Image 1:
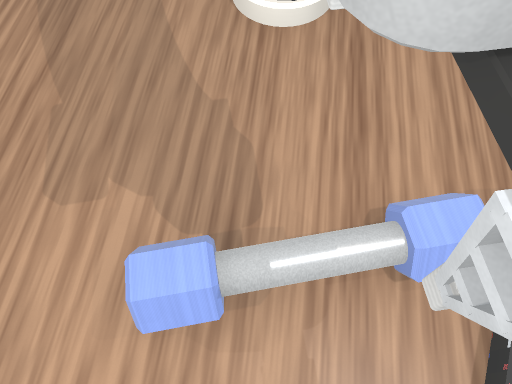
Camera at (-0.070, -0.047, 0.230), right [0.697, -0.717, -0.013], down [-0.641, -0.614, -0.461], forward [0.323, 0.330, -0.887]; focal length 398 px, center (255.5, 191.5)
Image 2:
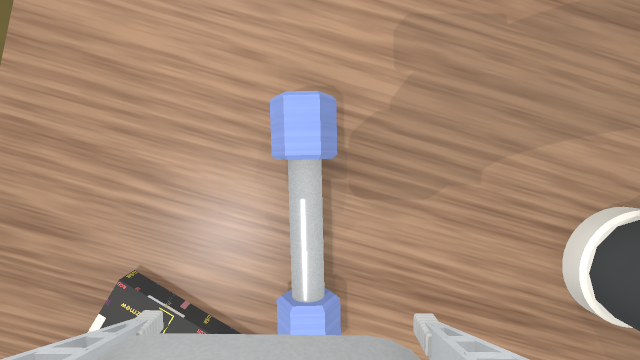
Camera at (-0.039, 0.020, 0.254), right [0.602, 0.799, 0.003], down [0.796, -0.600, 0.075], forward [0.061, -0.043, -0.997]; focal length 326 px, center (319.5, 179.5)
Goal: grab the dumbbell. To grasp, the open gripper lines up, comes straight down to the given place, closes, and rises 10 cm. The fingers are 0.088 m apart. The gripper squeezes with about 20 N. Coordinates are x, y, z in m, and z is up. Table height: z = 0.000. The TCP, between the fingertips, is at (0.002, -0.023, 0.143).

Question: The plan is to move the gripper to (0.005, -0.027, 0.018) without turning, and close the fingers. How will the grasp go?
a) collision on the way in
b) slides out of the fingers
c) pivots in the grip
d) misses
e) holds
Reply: e

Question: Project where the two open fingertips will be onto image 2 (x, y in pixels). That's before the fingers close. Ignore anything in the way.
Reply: (243, 241) and (363, 242)

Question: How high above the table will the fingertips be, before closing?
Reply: 0.018 m

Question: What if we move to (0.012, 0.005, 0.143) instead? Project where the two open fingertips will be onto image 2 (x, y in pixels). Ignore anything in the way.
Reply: (245, 296) and (495, 299)

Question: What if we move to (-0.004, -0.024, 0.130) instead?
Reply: (169, 294) and (394, 297)

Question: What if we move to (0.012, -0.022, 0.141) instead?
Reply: (187, 338) and (432, 341)

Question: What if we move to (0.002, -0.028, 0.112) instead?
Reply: (188, 293) and (385, 295)
